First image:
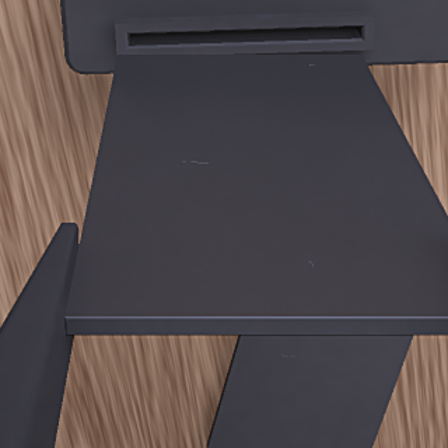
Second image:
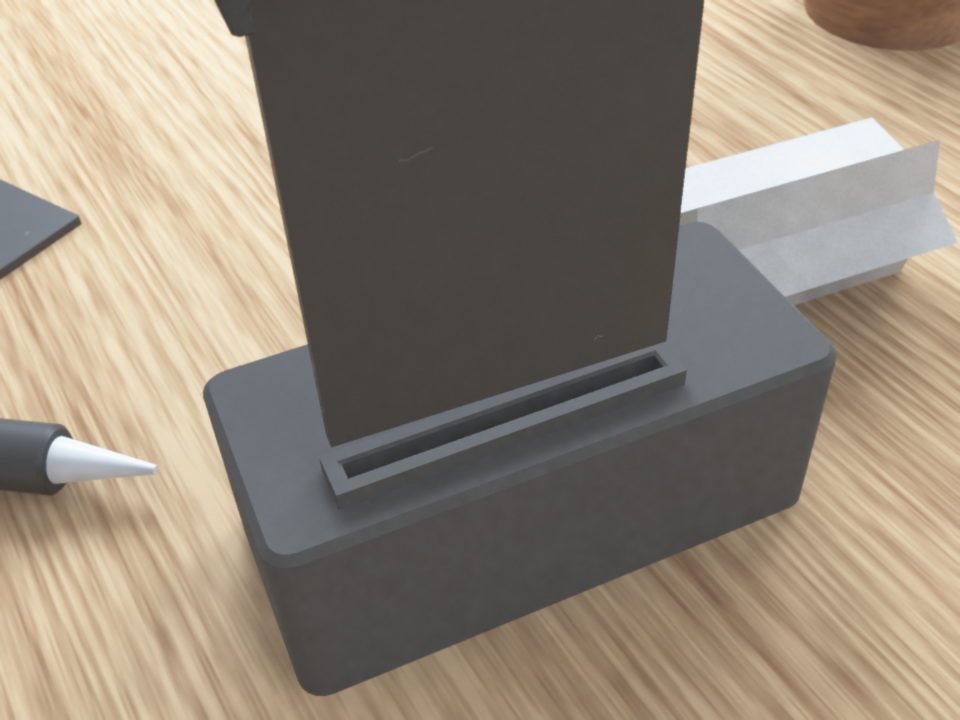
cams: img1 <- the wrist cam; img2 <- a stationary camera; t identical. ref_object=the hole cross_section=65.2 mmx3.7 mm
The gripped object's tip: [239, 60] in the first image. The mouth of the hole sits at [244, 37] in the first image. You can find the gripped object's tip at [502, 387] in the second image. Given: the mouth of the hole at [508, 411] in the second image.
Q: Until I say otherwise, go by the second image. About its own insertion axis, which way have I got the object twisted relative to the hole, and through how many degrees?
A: Clockwise, through 2 degrees.
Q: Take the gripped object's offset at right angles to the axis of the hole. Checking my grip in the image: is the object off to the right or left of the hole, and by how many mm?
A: Left, 1.0 mm
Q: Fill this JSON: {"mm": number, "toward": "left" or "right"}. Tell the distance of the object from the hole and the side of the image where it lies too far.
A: {"mm": 1.0, "toward": "left"}
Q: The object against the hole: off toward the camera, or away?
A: toward the camera
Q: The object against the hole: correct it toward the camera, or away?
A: away
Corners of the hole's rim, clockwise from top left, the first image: [127, 34], [362, 27], [362, 39], [127, 46]
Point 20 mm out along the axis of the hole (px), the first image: [250, 66]
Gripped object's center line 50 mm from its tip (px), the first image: [255, 158]
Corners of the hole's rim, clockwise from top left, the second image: [341, 462], [654, 352], [663, 364], [347, 476]
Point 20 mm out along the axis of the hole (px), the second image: [506, 334]
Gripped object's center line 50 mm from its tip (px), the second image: [494, 151]
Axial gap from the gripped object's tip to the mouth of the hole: 10.1 mm
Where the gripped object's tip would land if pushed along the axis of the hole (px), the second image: [503, 424]
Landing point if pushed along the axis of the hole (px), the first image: [237, 45]
